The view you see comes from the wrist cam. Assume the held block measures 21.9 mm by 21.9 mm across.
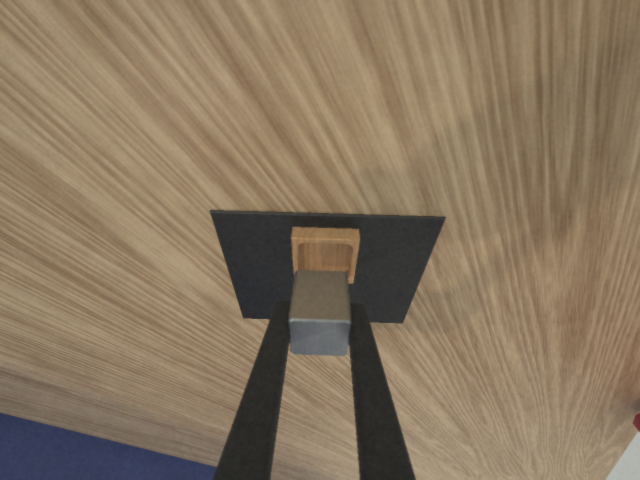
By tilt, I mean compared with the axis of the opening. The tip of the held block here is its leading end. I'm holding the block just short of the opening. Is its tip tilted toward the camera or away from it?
Away from the camera.
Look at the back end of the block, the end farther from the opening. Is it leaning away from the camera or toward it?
Toward it
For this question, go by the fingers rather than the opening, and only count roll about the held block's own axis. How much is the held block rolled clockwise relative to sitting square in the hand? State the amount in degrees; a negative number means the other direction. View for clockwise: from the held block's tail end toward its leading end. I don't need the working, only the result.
0
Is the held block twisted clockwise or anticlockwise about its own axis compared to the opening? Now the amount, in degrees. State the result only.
0°
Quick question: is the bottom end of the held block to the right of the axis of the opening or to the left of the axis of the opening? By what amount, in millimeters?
1.4 mm left
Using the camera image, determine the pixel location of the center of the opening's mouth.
(324, 262)
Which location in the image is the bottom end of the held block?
(320, 288)
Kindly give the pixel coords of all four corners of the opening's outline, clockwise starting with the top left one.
(296, 242), (354, 244), (349, 280), (298, 279)
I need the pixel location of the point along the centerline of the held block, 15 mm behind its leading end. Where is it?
(320, 316)
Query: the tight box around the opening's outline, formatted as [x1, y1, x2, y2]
[296, 242, 354, 280]
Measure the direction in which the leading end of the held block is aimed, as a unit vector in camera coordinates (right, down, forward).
[0.02, -0.60, 0.80]
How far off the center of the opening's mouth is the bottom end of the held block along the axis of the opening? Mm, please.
14.7 mm
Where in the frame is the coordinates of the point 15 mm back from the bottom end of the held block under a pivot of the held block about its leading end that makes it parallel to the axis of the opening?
(320, 318)
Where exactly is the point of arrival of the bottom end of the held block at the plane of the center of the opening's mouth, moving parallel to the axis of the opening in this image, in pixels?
(321, 263)
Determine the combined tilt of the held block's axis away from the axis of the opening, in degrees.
5
